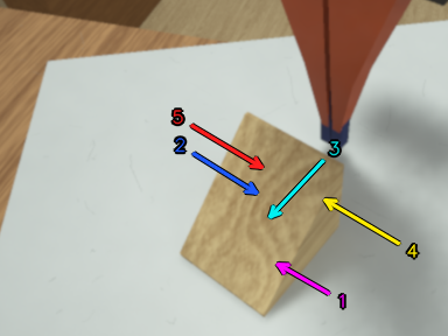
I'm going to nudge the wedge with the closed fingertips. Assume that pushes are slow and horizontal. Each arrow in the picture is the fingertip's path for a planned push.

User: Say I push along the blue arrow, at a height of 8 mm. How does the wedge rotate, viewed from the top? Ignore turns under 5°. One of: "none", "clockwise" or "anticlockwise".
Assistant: clockwise
